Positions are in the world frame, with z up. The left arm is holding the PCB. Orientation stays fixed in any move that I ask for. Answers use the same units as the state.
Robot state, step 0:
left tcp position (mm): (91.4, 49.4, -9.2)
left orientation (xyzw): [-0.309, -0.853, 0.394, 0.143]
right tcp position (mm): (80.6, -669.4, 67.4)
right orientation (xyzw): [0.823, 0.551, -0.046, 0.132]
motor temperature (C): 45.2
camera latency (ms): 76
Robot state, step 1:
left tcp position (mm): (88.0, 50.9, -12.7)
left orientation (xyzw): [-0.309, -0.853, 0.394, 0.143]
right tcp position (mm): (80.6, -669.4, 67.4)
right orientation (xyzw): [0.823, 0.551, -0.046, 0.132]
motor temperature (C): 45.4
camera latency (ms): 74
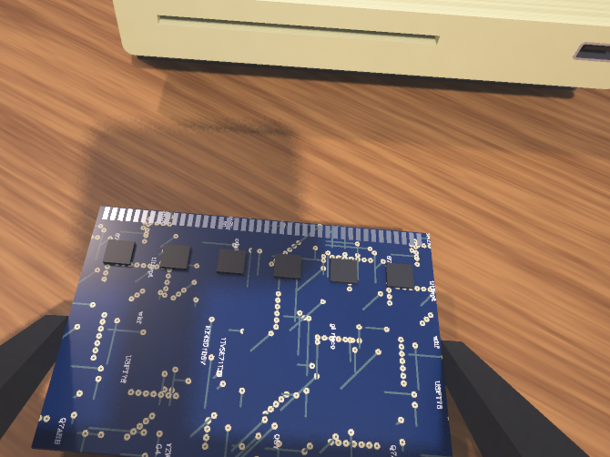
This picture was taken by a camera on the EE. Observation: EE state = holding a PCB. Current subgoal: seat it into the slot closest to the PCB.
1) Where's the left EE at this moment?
(88.0, 50.9, -12.7)

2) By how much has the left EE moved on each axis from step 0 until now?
(-3.4, 1.5, -3.5)
